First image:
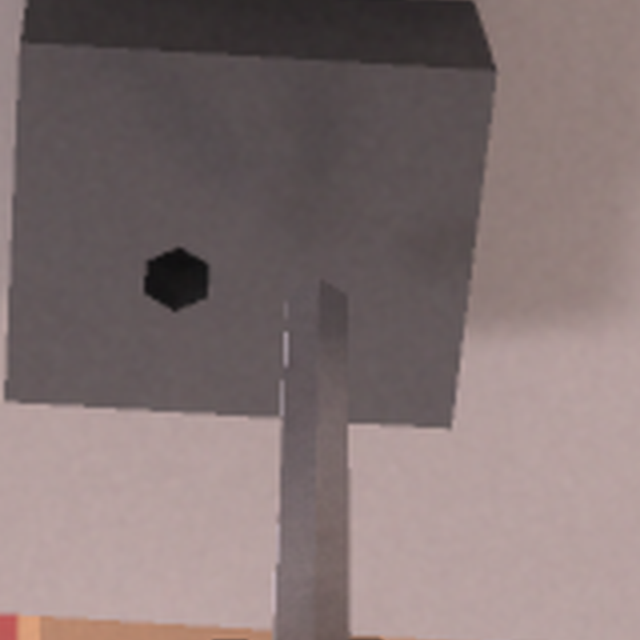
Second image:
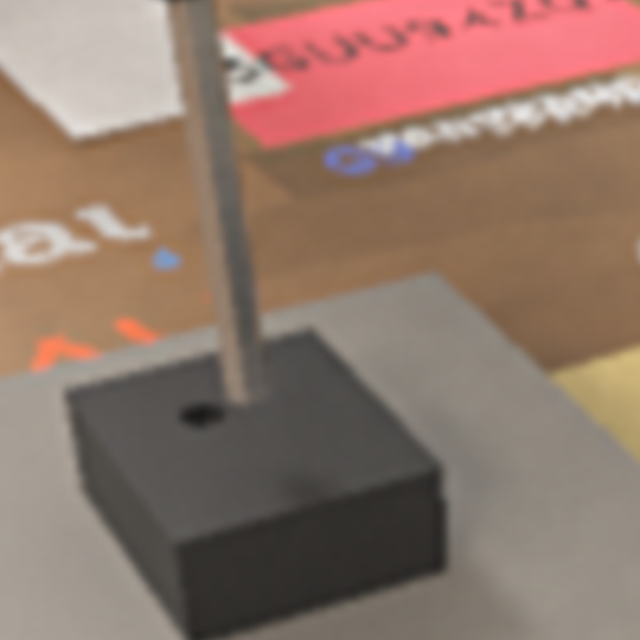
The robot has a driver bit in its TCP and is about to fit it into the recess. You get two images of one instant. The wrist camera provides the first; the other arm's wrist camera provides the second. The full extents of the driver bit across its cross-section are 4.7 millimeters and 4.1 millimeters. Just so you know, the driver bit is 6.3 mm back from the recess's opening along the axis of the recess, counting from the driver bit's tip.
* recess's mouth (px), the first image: (177, 279)
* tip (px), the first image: (316, 305)
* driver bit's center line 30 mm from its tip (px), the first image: (311, 578)
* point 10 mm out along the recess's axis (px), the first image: (177, 352)
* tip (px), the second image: (250, 397)
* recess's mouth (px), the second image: (202, 415)
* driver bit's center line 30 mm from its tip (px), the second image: (204, 91)
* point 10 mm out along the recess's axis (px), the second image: (191, 327)
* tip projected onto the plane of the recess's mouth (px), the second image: (256, 452)
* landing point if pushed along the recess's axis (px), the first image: (311, 261)
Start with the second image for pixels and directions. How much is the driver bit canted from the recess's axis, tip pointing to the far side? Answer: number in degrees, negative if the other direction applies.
-3
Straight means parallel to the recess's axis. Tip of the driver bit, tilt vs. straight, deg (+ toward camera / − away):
3°
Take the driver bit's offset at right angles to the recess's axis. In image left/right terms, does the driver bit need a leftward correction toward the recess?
Yes
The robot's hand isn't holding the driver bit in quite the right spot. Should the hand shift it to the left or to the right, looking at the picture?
It should shift it to the left.
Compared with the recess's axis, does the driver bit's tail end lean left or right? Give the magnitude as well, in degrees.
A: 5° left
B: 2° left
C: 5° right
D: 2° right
B
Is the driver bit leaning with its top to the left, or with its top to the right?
Top to the left
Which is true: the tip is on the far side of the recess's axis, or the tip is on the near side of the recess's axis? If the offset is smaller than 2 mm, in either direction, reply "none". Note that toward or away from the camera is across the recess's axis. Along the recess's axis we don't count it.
near side
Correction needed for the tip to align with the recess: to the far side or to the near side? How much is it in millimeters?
far side, 8.3 mm
